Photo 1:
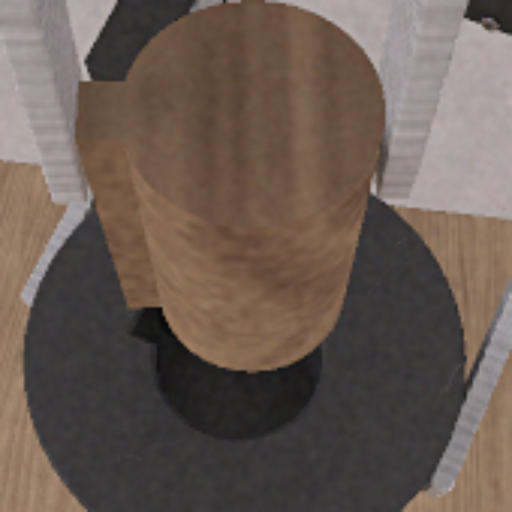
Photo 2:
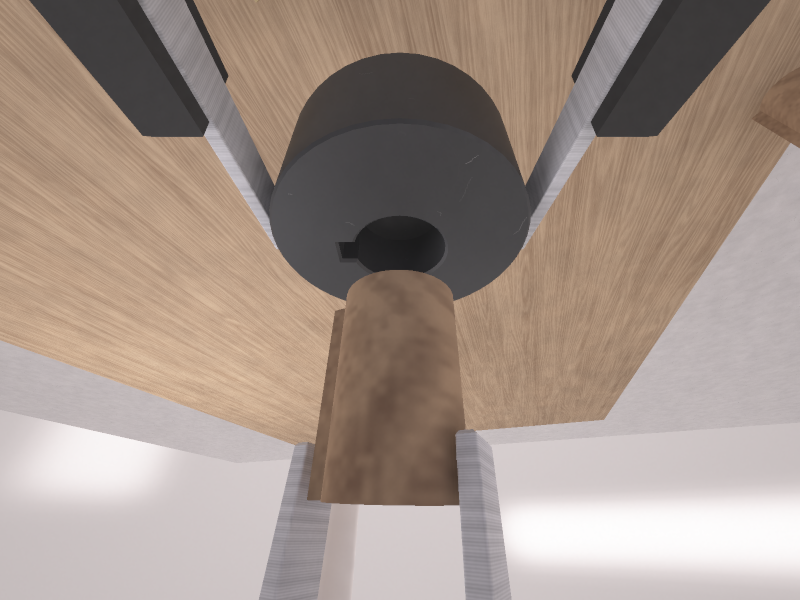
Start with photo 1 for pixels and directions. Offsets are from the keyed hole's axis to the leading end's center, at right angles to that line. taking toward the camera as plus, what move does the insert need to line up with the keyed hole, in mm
+4.7 mm
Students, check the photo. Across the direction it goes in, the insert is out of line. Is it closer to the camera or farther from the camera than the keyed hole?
Farther
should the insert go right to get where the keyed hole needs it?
no
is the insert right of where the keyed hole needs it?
yes
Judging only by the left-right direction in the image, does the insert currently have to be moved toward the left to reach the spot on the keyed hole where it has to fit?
Yes
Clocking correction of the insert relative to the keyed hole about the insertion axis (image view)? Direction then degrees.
CW 26 deg
